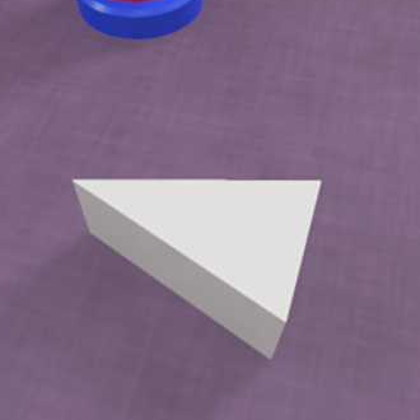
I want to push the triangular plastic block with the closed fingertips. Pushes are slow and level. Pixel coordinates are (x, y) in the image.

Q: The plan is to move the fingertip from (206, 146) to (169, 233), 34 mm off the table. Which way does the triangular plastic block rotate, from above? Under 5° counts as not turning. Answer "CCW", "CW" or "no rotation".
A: CCW
